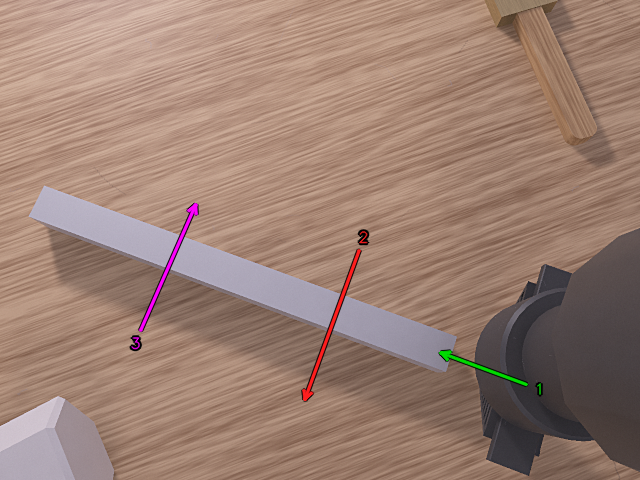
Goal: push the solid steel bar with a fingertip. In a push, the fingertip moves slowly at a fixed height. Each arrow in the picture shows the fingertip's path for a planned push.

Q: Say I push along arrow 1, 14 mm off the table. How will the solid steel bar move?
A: It slides along with almost no turn.
